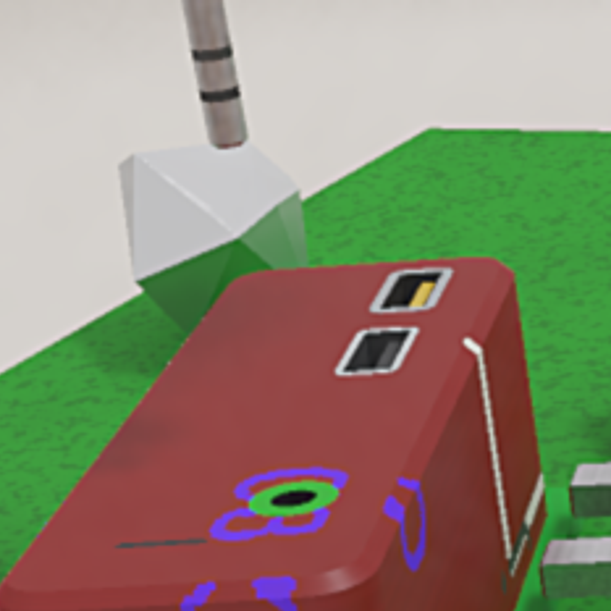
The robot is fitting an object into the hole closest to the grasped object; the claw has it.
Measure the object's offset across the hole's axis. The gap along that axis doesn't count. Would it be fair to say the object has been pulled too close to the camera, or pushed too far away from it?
pushed
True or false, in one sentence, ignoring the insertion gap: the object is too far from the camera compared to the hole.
True, it is too far from the camera.
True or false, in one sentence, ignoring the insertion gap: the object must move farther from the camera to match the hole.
False, it must not move farther from the camera.
